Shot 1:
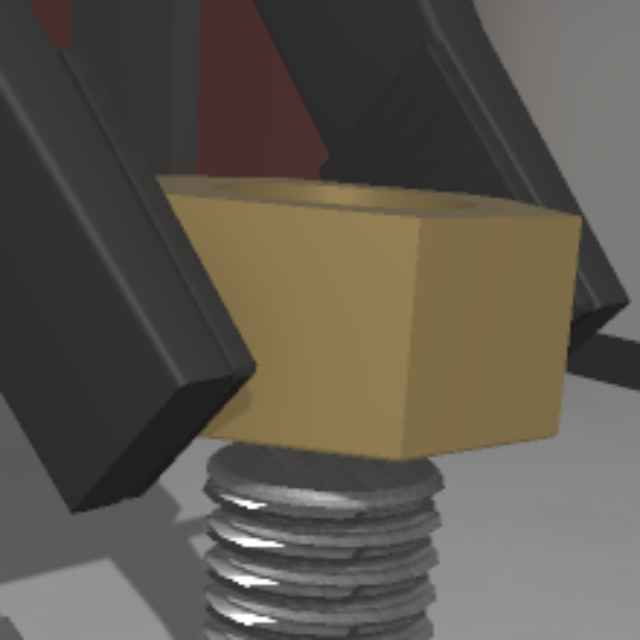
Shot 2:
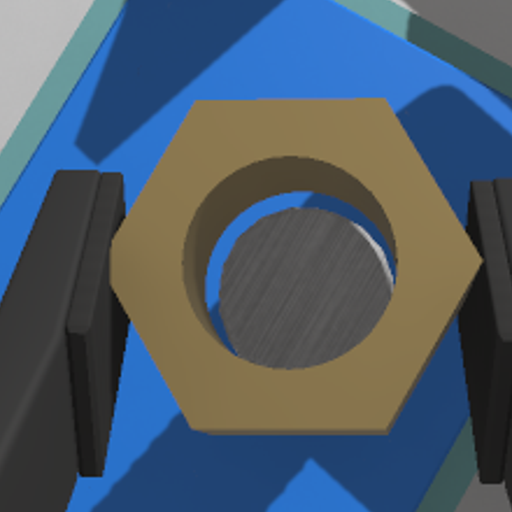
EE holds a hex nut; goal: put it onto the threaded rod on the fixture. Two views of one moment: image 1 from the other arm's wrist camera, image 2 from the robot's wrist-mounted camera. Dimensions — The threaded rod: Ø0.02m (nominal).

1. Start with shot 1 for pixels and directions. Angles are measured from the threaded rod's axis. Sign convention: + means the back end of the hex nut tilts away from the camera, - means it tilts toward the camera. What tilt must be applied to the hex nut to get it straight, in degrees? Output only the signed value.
-2
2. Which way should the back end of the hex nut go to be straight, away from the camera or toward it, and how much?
Toward the camera, 2 degrees.
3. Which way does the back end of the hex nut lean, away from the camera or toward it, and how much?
Away from the camera, 2 degrees.
